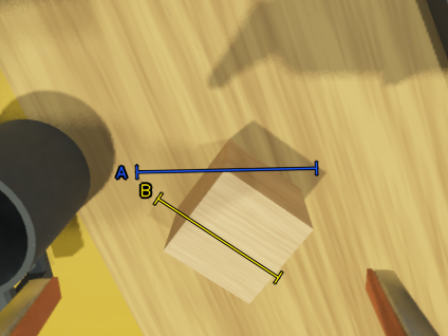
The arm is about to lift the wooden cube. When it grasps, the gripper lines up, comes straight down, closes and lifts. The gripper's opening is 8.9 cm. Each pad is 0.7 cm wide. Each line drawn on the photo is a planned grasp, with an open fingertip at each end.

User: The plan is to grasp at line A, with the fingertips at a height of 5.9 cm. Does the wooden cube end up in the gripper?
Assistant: No
